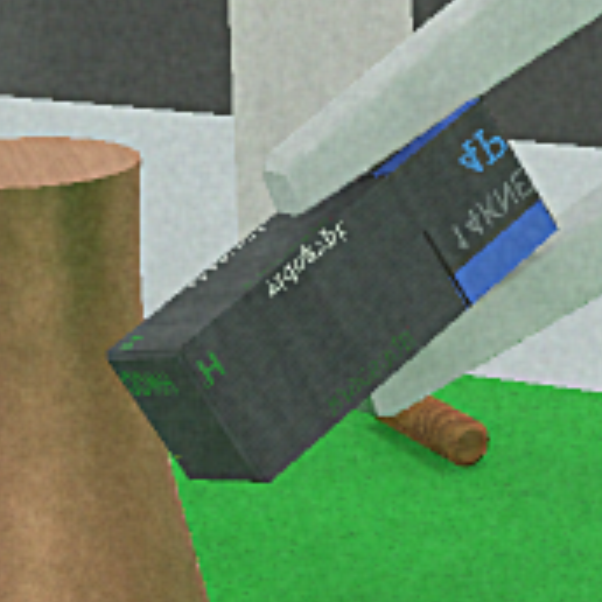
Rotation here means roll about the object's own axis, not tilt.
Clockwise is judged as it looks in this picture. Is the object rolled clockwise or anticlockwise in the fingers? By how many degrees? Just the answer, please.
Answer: anticlockwise, 13°
